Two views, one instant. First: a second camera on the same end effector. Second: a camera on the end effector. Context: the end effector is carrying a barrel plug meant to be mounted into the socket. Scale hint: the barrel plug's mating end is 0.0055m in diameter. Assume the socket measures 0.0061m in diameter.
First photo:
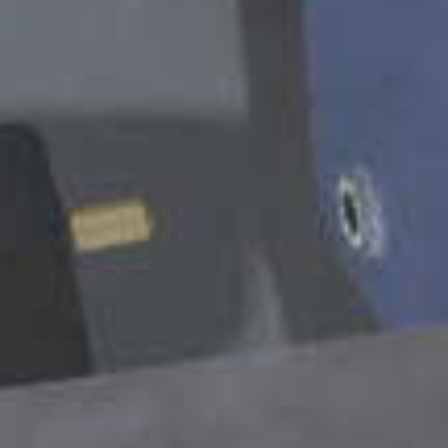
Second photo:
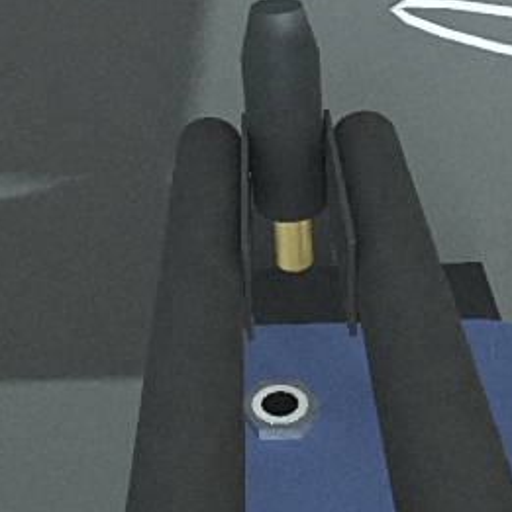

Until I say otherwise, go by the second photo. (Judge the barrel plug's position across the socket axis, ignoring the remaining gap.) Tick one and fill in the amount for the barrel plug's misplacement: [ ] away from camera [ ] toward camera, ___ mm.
Away from camera, 2 mm

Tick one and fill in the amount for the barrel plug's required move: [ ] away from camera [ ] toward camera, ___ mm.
Toward camera, 2 mm

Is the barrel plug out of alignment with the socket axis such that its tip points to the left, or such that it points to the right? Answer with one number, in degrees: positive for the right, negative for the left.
1

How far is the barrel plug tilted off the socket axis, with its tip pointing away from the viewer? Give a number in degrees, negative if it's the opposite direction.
1
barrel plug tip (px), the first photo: (150, 216)
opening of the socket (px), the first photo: (350, 212)
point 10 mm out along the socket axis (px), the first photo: (272, 226)
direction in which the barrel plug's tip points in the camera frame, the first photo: [0.98, -0.20, -0.07]
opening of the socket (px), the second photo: (279, 403)
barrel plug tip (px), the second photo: (295, 265)
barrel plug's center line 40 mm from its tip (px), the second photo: (277, 20)
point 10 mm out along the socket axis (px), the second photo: (277, 353)
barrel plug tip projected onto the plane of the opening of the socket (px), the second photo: (301, 396)
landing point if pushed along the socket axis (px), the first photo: (344, 183)
